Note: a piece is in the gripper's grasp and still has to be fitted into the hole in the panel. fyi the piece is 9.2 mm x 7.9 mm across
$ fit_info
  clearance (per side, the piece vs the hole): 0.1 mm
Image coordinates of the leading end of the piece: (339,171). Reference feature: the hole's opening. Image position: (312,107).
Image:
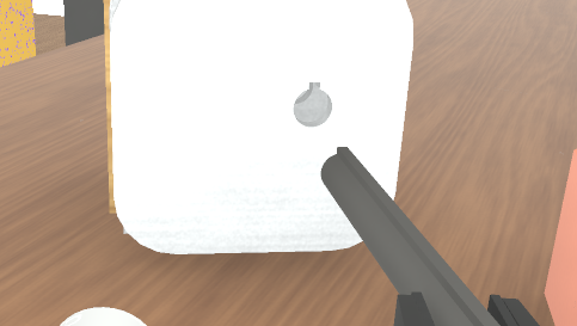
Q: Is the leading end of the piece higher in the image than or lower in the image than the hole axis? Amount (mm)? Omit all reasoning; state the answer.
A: Lower, 10.1 mm
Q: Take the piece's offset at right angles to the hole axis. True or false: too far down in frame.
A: True
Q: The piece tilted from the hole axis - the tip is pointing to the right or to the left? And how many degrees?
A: Left, 0.3°
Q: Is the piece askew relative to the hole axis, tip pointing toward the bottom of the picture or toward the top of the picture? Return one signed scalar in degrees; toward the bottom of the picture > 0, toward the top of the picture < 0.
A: 0.3
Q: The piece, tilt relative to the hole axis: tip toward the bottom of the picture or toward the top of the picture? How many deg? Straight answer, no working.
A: Down, 0.3°
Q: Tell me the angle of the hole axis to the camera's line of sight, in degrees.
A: 19.3°
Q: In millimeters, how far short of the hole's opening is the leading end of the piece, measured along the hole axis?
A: 11.3 mm
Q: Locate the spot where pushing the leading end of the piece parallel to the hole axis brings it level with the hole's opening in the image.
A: (326,154)
